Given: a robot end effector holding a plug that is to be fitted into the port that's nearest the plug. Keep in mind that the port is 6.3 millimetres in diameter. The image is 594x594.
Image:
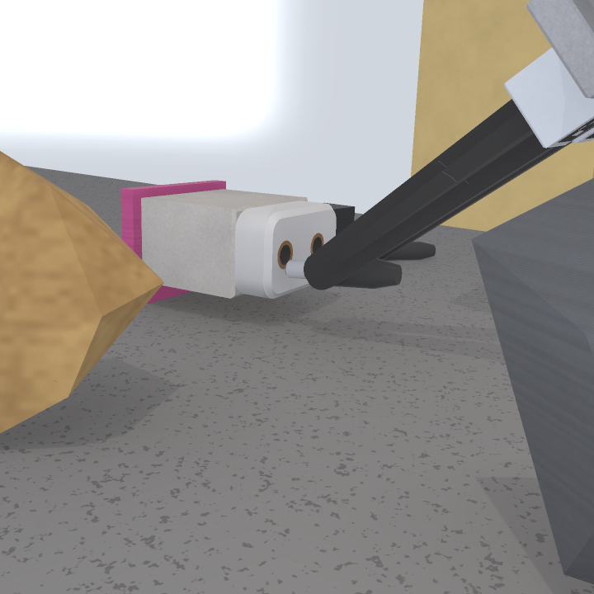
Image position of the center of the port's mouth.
[285, 254]
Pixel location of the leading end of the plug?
[288, 268]
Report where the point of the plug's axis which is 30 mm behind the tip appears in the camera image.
[380, 273]
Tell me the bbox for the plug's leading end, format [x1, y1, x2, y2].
[284, 262, 291, 275]
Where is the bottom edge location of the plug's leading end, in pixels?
[287, 275]
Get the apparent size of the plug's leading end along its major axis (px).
13 px
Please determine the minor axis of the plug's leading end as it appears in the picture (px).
6 px
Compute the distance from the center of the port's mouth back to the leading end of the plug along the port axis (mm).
1 mm
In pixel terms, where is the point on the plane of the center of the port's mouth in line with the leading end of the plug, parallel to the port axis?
[285, 268]
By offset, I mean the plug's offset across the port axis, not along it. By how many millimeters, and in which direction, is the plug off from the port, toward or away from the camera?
1 mm away from the camera
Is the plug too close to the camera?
No.
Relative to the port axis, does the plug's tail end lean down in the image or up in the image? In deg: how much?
up, 5 degrees
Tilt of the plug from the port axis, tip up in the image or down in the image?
down
